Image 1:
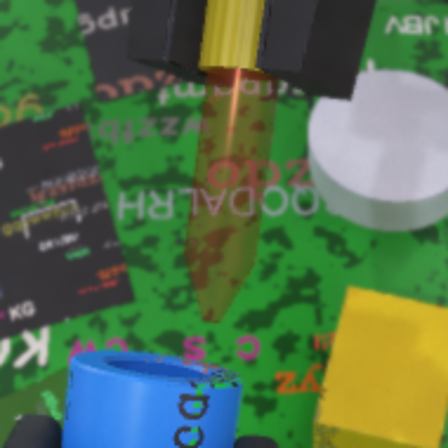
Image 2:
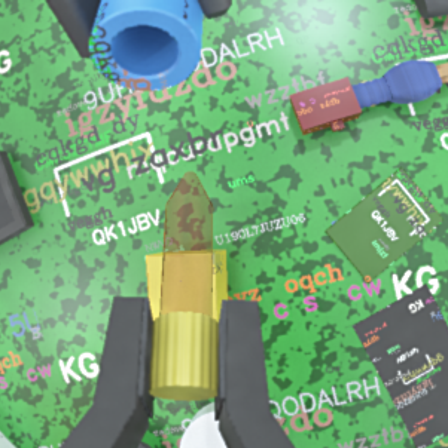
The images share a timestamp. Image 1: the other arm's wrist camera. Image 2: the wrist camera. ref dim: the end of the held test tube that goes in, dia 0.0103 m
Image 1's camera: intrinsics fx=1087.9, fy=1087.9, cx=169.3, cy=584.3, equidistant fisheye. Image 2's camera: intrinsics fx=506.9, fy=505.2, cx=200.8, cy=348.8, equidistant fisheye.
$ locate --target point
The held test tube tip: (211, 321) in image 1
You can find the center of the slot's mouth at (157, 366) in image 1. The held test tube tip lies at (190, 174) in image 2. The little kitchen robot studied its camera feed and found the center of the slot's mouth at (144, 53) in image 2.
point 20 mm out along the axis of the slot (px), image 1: (180, 195)
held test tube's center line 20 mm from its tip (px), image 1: (229, 185)
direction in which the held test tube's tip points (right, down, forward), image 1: [-0.12, 0.93, 0.34]
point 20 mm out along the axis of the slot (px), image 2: (132, 131)
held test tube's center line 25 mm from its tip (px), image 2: (187, 271)
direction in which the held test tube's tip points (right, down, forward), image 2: [0.02, -0.95, 0.31]
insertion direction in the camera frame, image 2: [0.03, -0.95, 0.32]
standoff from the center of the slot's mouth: 2.4 mm
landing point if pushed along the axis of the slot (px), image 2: (191, 166)
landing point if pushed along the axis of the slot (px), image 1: (209, 337)
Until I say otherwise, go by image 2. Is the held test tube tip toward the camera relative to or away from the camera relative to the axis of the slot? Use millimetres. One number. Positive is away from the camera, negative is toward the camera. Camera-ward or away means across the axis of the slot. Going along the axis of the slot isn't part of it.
32.5
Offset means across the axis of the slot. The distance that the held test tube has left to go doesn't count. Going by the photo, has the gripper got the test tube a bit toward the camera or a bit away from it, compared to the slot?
A bit away from the camera, 32.5 mm.
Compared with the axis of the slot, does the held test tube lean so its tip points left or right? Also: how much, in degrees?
left, 1°
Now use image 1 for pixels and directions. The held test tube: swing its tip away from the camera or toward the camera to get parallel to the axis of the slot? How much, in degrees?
0°
